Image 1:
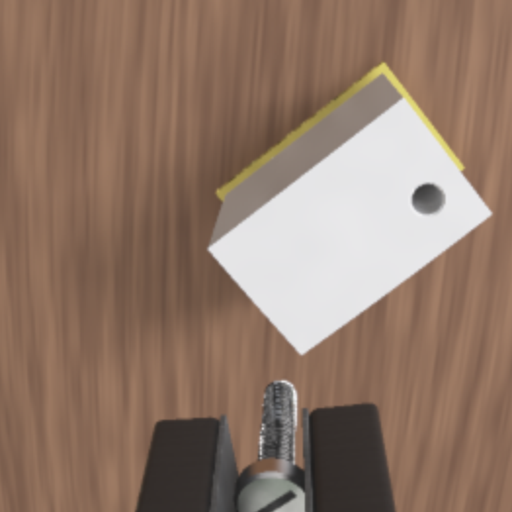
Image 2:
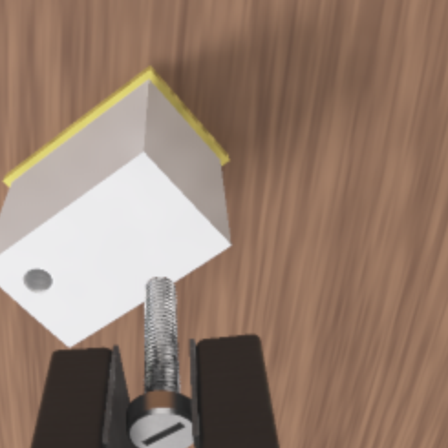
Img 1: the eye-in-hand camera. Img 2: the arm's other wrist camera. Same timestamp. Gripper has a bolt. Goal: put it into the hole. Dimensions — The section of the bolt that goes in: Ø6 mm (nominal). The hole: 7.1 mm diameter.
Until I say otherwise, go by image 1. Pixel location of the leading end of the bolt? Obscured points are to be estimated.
[280, 393]
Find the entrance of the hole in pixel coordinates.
[427, 200]
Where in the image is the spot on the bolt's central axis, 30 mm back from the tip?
[274, 482]
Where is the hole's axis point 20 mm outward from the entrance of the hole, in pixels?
[442, 227]
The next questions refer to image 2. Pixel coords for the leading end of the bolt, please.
[160, 287]
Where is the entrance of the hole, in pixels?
[38, 281]
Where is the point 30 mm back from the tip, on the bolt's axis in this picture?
[162, 403]
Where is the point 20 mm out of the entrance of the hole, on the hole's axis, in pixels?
[27, 332]
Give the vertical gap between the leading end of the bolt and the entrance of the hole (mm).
36.8 mm
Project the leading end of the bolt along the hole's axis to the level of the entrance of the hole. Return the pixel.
[161, 191]
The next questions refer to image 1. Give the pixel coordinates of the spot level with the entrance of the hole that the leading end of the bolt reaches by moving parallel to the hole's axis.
[283, 313]
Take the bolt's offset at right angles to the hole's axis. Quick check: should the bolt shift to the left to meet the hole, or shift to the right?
It should shift to the right.
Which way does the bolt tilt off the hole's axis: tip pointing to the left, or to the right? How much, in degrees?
0°
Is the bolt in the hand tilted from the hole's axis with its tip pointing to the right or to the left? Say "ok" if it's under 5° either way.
ok
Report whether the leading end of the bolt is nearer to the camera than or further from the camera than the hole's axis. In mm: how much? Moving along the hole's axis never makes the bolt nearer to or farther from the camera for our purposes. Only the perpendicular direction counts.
Further, 20.0 mm
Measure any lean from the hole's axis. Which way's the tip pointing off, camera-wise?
Away from the camera.
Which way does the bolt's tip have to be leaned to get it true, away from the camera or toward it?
Toward
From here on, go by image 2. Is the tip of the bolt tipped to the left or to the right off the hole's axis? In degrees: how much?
Left, 1°
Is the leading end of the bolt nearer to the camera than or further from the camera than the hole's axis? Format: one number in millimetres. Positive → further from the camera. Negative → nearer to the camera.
-31.7
